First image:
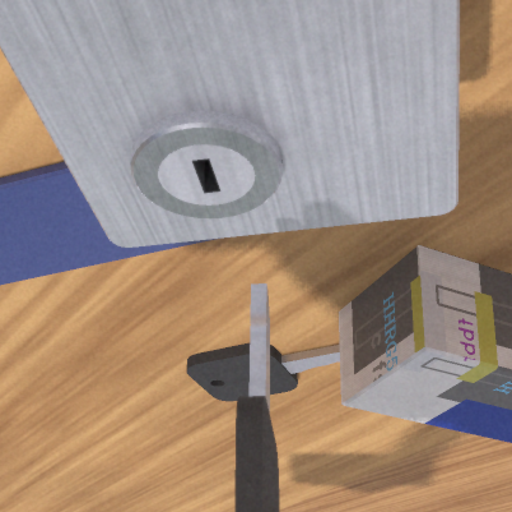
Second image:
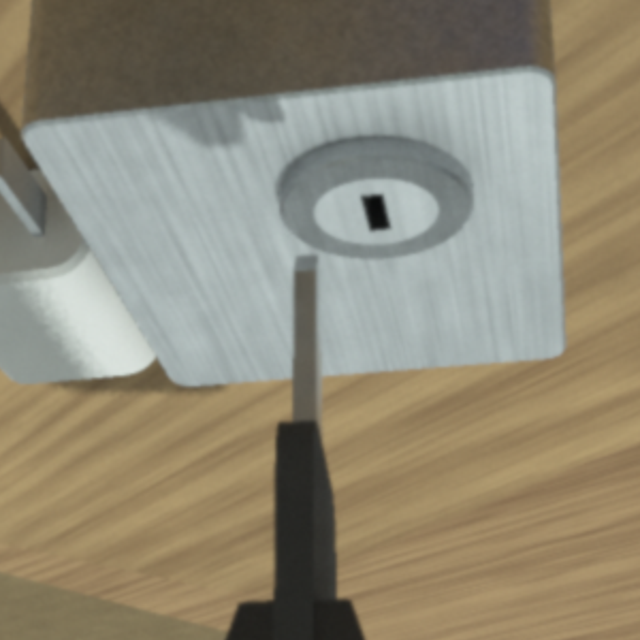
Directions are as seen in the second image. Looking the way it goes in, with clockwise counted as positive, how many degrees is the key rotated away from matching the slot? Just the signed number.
+5
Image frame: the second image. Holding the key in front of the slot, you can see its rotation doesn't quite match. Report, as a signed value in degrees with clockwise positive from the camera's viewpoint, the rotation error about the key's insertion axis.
+5 degrees
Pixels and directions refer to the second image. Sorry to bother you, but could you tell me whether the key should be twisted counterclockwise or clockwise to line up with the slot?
Counterclockwise
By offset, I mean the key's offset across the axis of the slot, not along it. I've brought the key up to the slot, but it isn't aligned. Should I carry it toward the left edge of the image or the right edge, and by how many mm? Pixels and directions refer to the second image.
The right edge, 6.8 mm
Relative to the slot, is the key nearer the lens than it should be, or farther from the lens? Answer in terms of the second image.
Nearer
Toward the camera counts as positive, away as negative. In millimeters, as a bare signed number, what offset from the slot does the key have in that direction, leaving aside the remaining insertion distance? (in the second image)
10.0
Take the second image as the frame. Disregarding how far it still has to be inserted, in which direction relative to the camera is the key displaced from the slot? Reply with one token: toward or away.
toward
